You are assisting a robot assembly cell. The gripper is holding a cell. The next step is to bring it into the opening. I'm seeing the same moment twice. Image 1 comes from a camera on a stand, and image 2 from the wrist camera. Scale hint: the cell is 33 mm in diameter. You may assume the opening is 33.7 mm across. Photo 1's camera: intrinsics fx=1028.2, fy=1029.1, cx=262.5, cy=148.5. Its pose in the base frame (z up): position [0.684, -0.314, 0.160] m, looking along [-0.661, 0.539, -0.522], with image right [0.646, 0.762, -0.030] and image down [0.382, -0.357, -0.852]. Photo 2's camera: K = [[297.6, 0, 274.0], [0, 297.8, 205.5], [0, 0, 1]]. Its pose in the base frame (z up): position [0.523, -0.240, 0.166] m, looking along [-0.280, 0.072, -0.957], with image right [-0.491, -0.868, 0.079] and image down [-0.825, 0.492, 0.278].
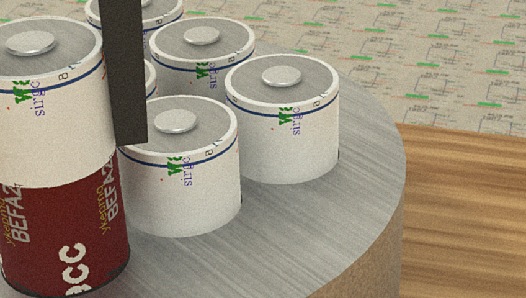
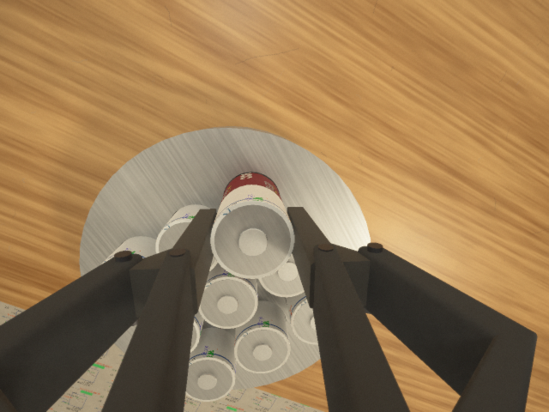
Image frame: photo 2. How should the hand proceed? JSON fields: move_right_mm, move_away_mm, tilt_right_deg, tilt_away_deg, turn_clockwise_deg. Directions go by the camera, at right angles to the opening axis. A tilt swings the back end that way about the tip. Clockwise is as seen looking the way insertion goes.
{"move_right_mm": 0.0, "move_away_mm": -0.2, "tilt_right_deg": 0, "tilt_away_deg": 0, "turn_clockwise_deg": 0}

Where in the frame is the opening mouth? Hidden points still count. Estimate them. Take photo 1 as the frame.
(66, 257)

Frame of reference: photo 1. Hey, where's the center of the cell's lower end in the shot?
(66, 256)

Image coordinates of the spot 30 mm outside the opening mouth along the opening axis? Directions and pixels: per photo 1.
(50, 160)

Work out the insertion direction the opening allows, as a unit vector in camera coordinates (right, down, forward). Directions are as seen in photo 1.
[0.03, 0.85, 0.52]

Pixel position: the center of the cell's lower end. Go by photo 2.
(251, 200)

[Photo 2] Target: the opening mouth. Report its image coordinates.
(251, 200)

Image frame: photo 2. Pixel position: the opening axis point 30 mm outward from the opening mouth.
(252, 216)

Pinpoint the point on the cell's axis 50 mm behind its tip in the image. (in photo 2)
(252, 231)

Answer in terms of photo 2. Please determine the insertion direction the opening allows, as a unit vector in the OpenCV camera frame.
[-0.08, -0.28, 0.96]

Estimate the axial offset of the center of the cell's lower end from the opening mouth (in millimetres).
0 mm

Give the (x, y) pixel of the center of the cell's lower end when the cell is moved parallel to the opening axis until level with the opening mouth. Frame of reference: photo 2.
(251, 200)

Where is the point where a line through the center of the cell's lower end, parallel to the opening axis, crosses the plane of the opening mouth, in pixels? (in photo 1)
(66, 257)
